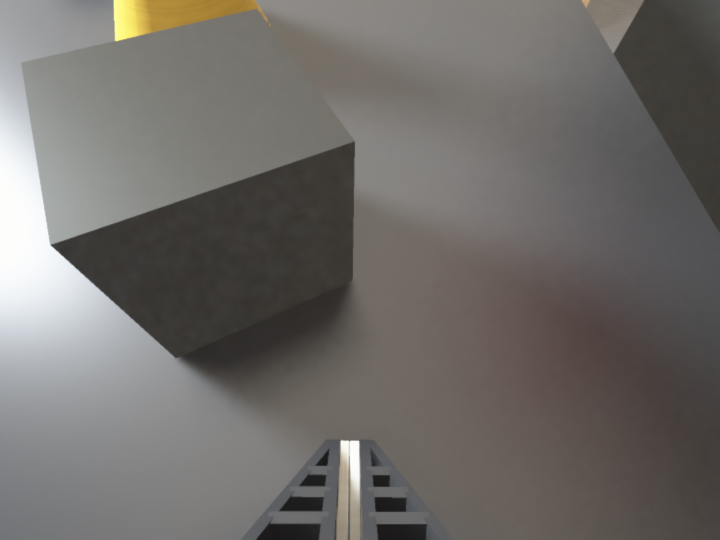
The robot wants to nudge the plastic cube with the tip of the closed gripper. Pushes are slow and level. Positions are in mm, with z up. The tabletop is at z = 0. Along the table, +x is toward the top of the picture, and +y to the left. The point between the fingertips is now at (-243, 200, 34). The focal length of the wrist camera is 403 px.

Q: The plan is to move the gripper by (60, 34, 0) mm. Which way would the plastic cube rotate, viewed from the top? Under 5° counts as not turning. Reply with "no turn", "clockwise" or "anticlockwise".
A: no turn
